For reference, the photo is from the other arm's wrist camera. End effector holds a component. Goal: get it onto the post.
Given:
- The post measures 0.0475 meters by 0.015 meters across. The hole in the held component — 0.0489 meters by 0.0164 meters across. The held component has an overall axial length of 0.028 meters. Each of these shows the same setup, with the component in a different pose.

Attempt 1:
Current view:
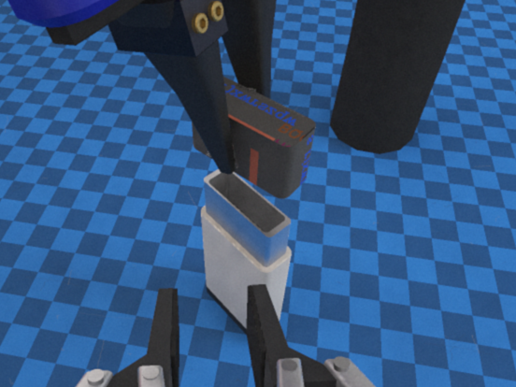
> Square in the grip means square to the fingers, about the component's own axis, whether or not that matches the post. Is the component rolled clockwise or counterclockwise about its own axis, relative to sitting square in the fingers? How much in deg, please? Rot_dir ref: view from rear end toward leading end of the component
7° clockwise

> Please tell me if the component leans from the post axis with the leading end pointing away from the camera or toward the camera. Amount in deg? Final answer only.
1° toward

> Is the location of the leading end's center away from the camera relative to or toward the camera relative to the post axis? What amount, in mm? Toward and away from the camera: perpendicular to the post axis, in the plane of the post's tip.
0 mm

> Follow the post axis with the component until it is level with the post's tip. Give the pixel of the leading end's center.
(246, 198)

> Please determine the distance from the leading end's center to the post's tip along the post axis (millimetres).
26

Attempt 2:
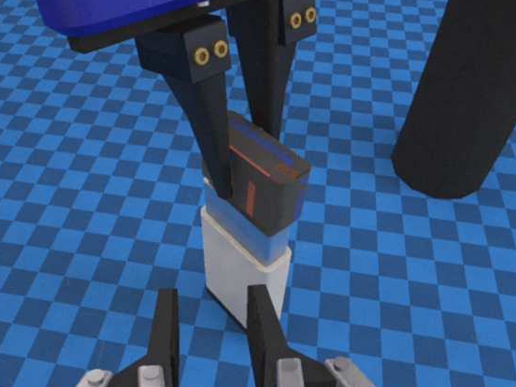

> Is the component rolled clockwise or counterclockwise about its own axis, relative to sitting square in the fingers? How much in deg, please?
0°

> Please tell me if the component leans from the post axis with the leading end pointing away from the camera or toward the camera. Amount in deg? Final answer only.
5° toward

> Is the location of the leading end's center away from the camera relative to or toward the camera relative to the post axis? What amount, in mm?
2 mm toward

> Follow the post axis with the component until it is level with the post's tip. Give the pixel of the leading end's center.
(248, 202)

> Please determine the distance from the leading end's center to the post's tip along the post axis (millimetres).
7

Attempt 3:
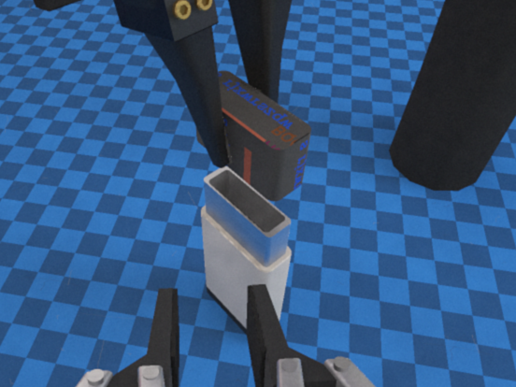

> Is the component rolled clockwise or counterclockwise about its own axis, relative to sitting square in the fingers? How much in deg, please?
0°

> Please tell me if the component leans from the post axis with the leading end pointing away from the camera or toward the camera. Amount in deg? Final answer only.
0°

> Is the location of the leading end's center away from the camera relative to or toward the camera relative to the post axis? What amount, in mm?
0 mm

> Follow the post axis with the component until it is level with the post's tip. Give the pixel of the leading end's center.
(245, 199)

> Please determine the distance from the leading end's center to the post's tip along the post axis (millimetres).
27

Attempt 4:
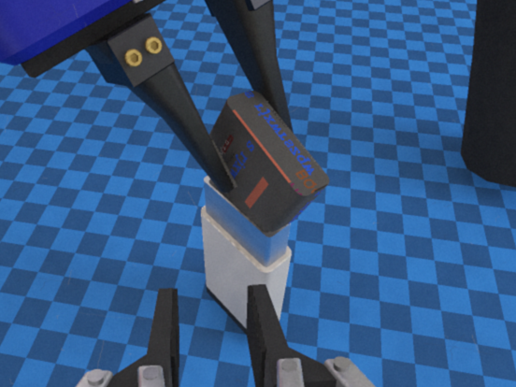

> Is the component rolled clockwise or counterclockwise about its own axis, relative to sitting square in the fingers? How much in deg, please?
6° clockwise

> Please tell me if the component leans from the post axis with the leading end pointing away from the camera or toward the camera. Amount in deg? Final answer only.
5° away

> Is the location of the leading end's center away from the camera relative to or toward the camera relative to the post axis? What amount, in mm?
3 mm toward

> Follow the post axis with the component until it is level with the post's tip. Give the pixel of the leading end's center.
(248, 204)

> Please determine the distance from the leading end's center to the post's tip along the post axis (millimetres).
17

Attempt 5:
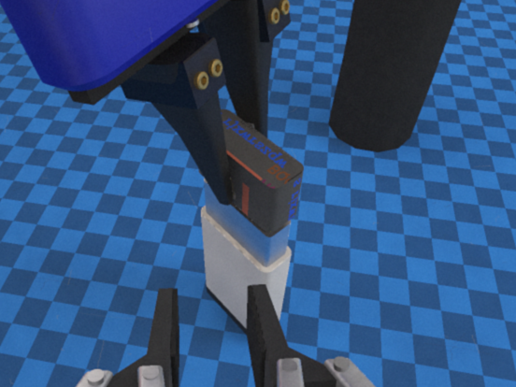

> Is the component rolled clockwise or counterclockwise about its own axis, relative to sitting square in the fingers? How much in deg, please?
17° clockwise

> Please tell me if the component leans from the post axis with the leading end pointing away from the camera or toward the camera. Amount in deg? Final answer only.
0°

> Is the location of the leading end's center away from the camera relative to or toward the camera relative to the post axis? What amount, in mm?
0 mm

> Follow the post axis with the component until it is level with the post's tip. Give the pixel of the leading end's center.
(245, 198)

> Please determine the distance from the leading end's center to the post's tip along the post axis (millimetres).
6

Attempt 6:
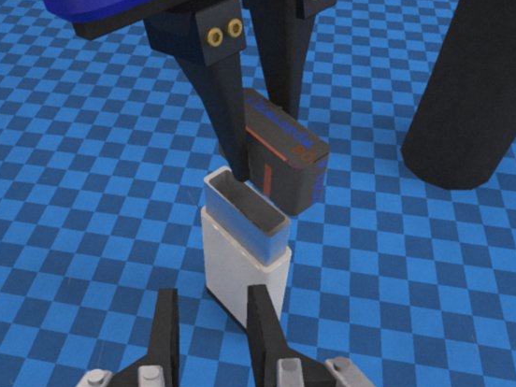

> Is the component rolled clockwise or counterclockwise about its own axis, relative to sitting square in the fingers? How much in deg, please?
3° clockwise

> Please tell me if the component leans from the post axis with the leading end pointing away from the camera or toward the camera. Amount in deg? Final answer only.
1° away

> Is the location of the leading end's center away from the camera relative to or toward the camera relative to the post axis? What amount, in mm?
1 mm away

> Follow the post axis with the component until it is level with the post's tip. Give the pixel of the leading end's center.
(265, 199)

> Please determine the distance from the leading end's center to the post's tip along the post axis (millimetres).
18

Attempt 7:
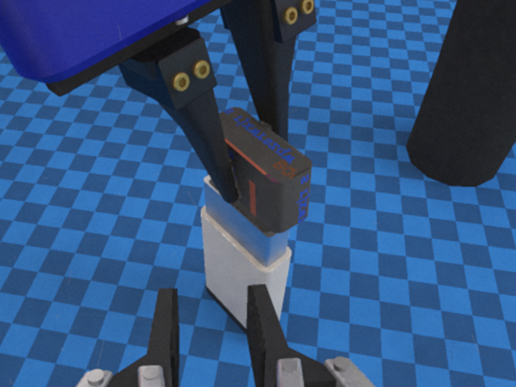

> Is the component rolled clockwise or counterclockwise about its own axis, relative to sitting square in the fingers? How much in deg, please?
5° clockwise

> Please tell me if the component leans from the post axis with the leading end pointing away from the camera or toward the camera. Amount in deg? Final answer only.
4° toward

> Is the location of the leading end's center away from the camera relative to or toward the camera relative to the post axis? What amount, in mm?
6 mm toward

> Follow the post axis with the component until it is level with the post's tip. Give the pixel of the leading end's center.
(255, 209)

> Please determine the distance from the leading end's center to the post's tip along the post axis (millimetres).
12

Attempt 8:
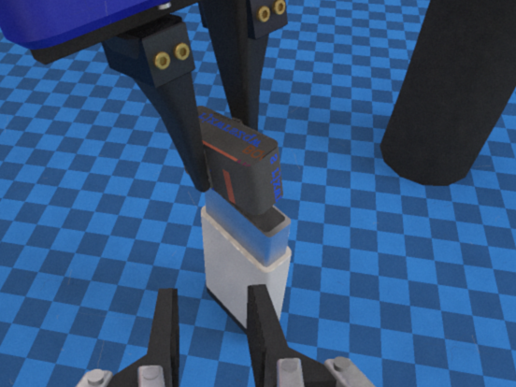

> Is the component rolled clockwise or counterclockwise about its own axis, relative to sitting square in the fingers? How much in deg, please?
3° counterclockwise

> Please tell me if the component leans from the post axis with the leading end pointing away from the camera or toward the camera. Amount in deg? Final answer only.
5° toward

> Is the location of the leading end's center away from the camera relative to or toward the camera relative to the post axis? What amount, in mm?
4 mm away

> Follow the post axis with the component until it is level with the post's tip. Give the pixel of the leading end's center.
(231, 192)

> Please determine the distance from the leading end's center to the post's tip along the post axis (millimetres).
8
